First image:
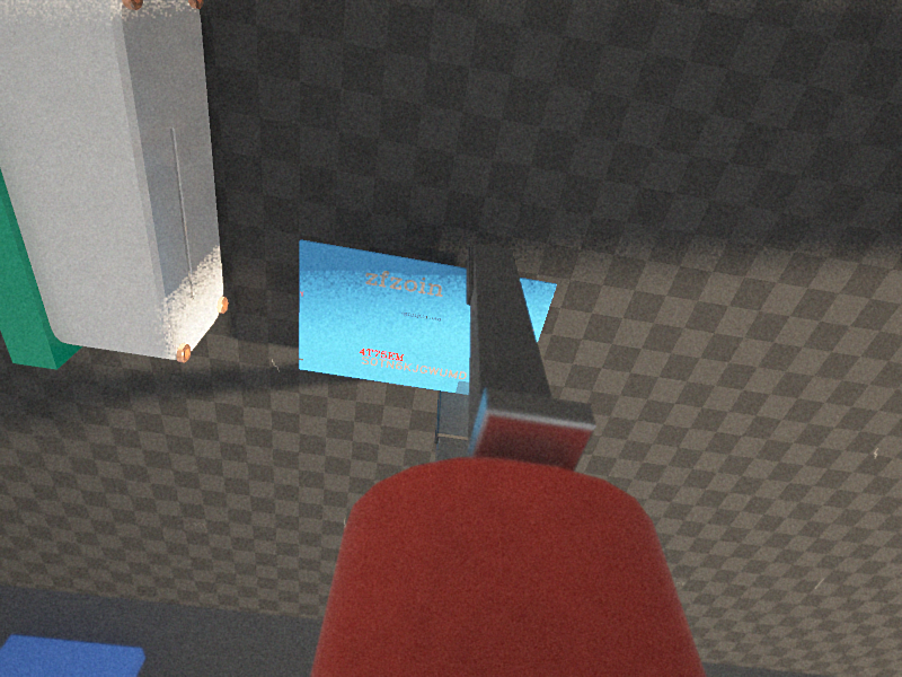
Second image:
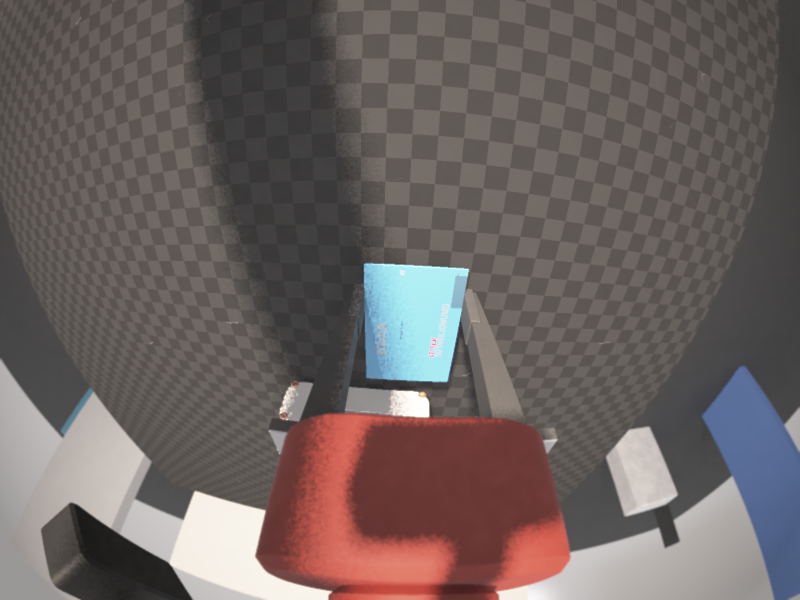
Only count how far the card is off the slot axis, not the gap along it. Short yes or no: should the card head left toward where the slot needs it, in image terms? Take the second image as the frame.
Yes
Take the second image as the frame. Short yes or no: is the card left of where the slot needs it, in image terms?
No
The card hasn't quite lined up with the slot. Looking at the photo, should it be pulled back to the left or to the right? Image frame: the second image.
It should be pulled back to the left.
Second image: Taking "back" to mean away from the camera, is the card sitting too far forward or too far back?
too far back
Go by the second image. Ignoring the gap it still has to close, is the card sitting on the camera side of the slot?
No
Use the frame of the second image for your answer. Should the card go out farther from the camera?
No
